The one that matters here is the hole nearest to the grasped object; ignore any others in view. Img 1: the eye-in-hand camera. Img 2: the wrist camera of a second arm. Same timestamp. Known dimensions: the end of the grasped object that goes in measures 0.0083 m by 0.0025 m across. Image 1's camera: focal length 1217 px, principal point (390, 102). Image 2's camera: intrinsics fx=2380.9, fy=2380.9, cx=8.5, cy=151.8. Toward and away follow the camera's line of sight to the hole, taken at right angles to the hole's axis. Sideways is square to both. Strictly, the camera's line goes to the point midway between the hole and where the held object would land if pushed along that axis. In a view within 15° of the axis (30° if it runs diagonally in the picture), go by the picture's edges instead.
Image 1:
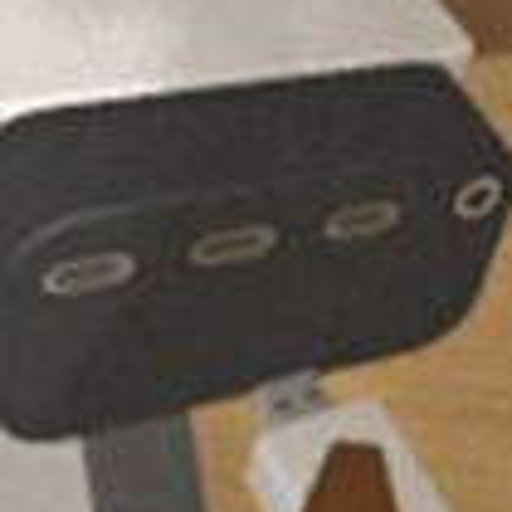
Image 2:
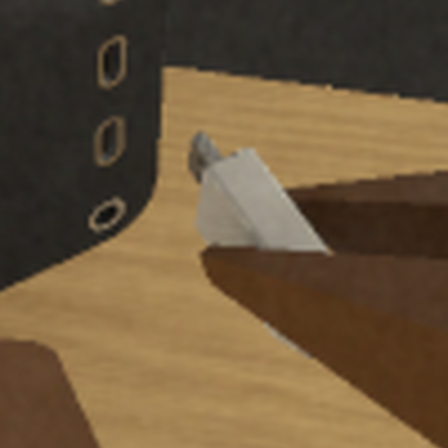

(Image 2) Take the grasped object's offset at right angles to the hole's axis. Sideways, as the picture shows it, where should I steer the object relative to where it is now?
Further left
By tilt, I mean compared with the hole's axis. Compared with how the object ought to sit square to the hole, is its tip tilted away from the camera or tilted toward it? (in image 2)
Toward it
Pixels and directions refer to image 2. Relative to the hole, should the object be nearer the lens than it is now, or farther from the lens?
Farther
